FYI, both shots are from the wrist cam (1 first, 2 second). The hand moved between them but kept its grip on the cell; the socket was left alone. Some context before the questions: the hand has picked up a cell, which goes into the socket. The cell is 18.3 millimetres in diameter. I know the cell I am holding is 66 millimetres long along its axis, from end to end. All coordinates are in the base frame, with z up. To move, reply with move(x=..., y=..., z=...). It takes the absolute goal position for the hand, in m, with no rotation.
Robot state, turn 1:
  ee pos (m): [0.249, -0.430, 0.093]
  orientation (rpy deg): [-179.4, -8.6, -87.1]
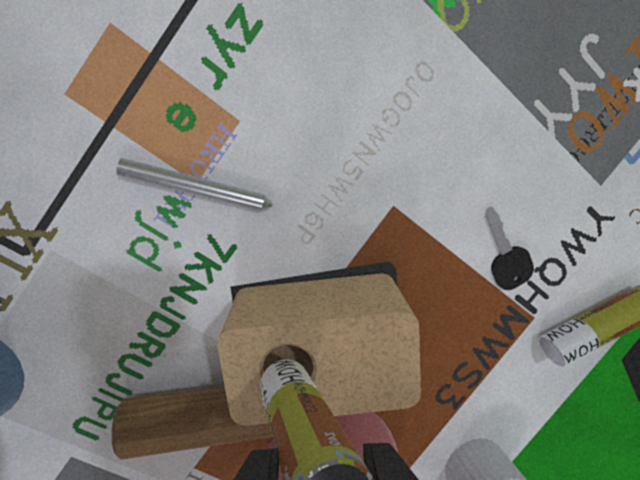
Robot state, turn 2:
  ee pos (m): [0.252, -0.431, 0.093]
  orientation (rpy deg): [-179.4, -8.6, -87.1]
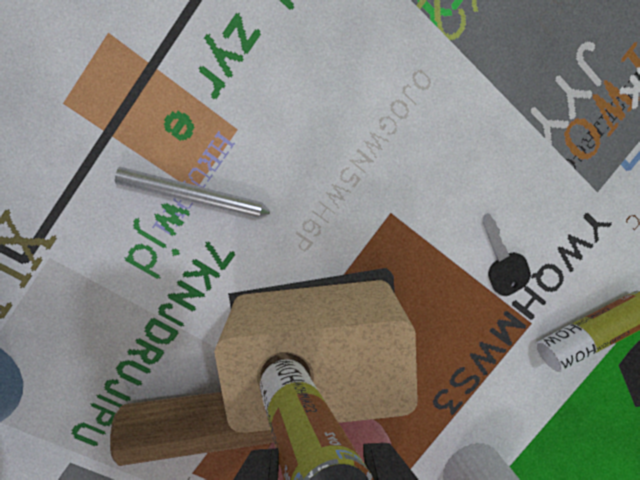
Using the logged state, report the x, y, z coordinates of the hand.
[0.252, -0.431, 0.093]
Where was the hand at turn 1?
[0.249, -0.430, 0.093]
